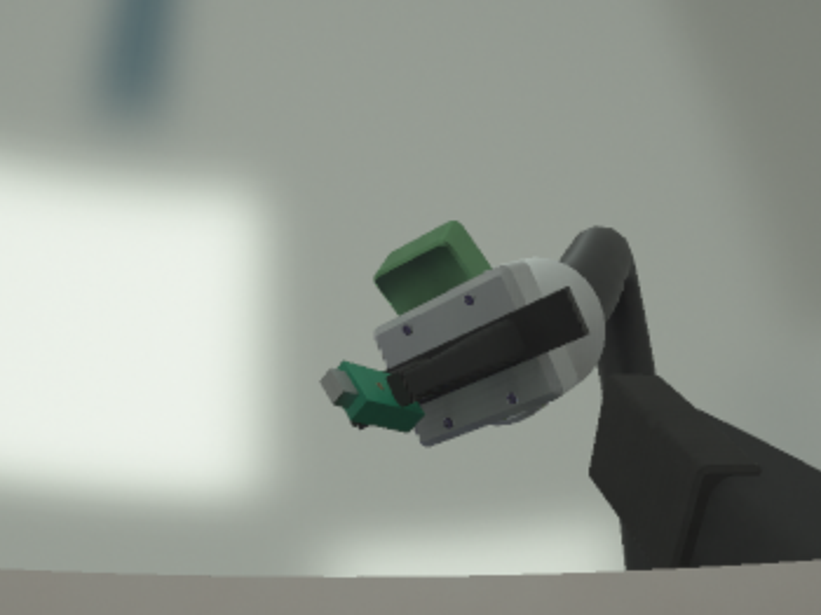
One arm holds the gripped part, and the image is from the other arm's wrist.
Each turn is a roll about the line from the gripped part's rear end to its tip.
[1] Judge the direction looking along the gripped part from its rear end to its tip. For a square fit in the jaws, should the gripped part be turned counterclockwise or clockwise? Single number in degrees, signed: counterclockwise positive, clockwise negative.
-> 26
